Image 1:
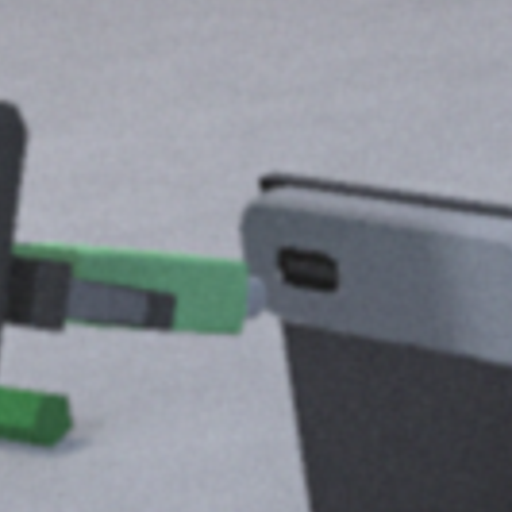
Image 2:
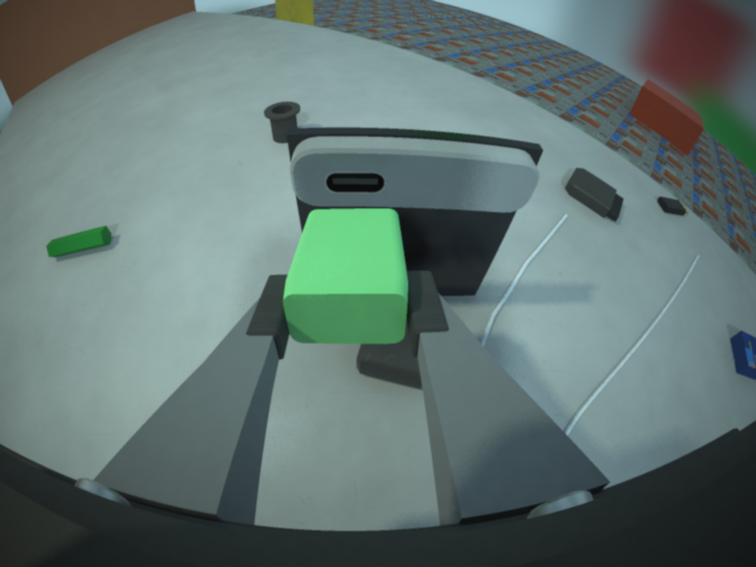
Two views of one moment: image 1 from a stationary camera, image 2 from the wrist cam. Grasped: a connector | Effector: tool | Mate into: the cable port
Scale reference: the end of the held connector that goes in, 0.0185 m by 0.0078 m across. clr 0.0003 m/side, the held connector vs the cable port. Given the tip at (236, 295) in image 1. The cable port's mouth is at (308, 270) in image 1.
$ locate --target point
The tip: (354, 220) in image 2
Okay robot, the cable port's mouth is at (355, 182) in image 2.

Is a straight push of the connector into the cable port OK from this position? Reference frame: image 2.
No. Swing the connector's back end 19 deg to the far side, pivoting on its tip. Turn it 2 deg clockwise, as seen from its back end. Then slide it straight in.
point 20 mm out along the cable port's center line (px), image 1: (225, 299)
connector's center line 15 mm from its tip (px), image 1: (169, 291)
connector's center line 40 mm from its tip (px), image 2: (346, 312)
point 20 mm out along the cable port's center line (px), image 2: (353, 226)
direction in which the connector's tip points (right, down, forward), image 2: [-0.02, -0.60, 0.80]
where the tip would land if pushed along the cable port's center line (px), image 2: (355, 182)
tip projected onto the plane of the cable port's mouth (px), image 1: (308, 270)
